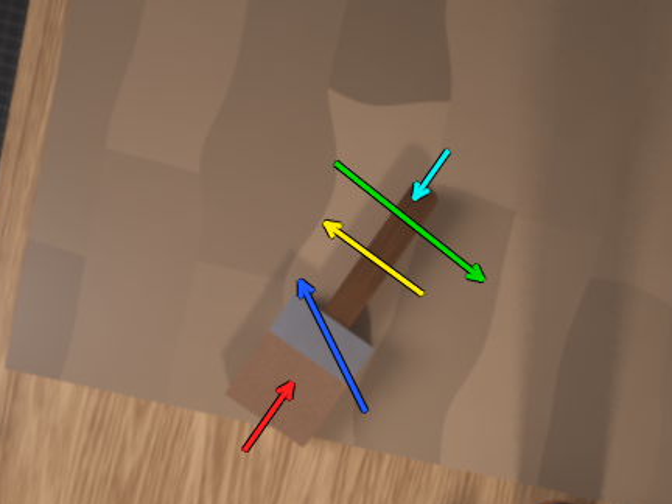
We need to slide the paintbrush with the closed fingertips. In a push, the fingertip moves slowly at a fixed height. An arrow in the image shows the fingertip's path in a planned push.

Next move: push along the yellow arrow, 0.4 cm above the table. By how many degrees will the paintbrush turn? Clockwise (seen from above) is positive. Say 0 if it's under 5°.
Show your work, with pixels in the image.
The push goes from (421, 293) to (326, 223).
In the image, it goes mostly left.
The center of mass is at (328, 331).
The push's line passes above the center of mass.
Pushing left, above the center of mass, turns it counterclockwise.
Answer: -33
